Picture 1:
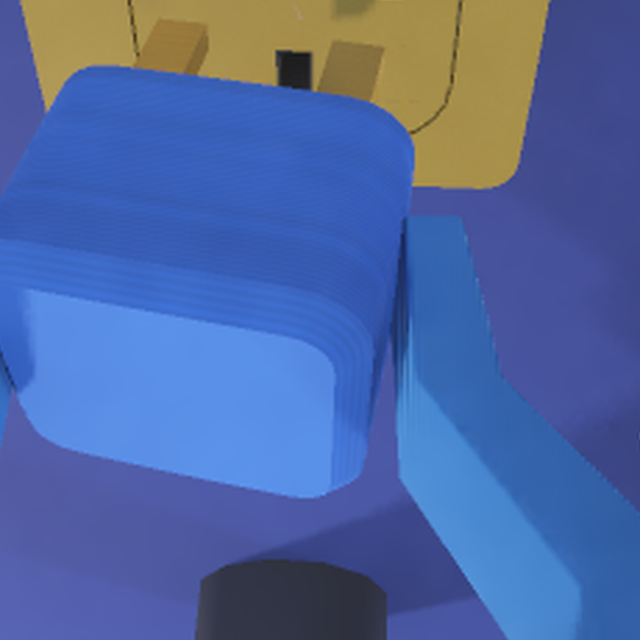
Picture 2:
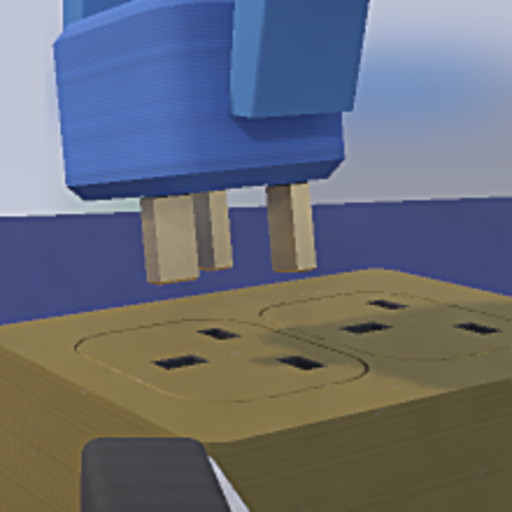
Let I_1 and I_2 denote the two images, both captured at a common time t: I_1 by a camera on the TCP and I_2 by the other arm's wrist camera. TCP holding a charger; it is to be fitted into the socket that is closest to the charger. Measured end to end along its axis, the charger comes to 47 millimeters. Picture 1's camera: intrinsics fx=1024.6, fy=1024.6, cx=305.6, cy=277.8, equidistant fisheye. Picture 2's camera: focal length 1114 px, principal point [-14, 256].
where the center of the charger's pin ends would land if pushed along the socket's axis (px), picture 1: [280, 35]
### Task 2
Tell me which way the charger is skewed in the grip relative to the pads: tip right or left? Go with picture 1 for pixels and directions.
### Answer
right
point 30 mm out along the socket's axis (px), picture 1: [278, 189]
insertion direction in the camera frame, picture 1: [0.05, -0.77, 0.63]
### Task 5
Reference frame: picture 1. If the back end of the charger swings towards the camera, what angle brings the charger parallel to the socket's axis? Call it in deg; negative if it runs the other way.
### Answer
1
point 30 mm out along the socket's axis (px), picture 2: [218, 185]
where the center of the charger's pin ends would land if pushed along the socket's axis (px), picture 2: [207, 353]
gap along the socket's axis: 13.8 mm
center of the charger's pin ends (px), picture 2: [208, 276]
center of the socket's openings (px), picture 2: [215, 355]
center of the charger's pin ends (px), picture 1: [272, 99]
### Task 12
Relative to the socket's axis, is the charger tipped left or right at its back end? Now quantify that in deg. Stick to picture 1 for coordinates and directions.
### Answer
9 degrees left
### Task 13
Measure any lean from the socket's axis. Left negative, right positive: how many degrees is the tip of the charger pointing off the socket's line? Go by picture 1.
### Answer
9°
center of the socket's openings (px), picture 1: [293, 34]
